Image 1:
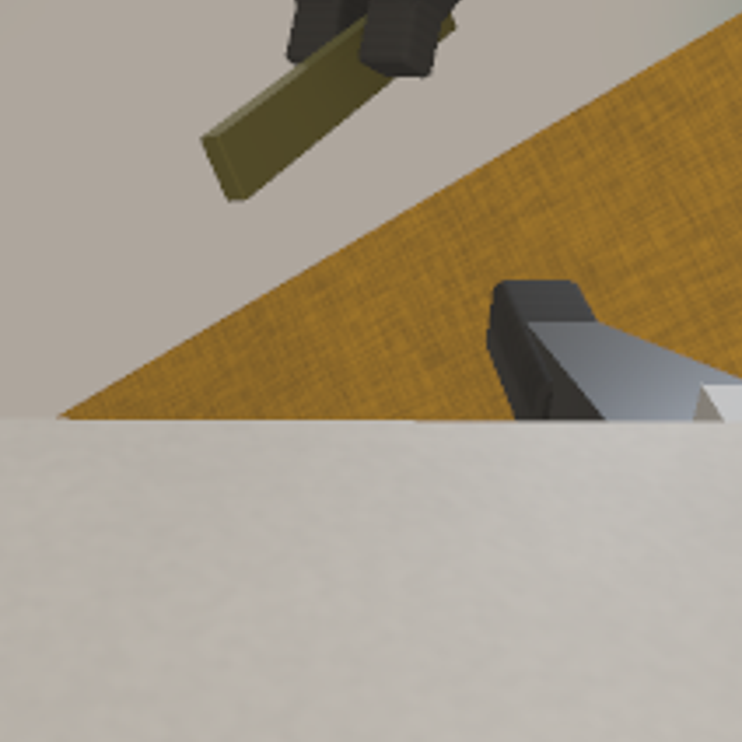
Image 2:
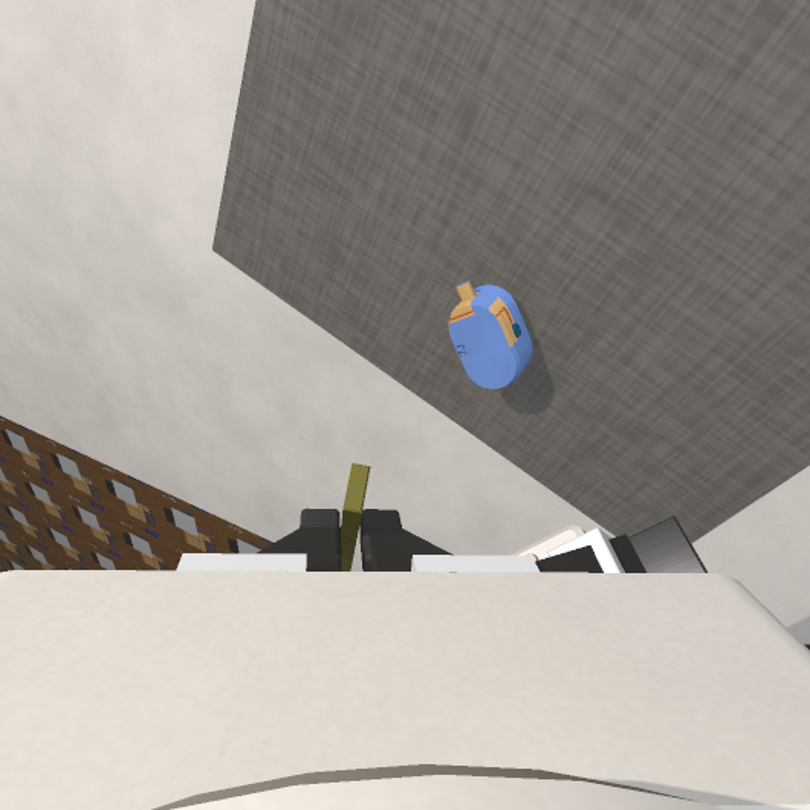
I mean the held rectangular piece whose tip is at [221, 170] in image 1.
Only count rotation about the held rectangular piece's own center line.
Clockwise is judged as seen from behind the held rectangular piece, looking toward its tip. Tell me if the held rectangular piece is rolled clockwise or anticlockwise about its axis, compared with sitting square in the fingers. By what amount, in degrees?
clockwise, 11 degrees
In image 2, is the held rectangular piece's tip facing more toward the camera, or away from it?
away
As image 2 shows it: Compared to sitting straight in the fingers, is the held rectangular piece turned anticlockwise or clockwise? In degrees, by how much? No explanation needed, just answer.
clockwise, 11 degrees
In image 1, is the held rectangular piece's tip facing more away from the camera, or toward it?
toward
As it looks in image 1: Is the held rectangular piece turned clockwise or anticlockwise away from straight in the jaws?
anticlockwise
